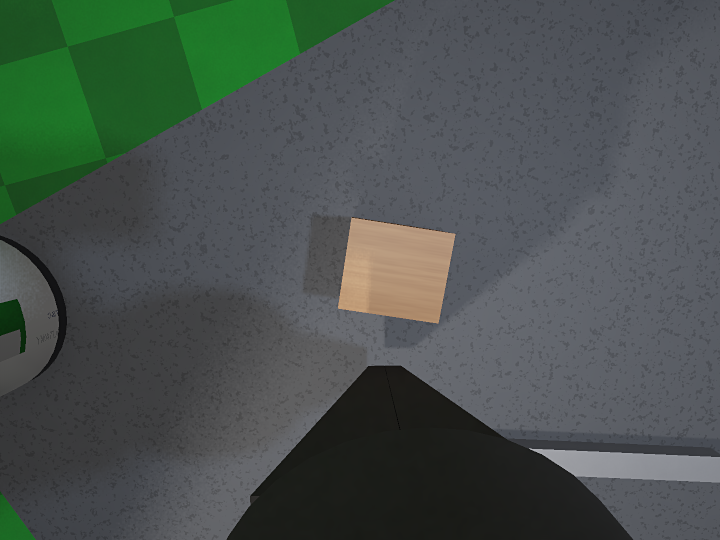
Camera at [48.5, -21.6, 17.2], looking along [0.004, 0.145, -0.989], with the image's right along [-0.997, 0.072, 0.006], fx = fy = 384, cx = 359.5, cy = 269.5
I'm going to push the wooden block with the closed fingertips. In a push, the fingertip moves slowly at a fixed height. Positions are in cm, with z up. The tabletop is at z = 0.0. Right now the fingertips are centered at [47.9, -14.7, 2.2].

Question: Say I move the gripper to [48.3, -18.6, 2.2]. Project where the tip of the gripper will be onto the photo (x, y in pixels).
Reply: [366, 289]

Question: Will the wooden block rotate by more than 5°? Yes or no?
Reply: Yes

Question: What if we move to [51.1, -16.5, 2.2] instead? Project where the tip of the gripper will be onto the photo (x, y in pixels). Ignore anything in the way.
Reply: [302, 345]

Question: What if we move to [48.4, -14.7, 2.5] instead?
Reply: [371, 386]

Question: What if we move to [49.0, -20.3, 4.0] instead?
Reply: [344, 253]

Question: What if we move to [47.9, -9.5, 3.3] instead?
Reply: [394, 517]
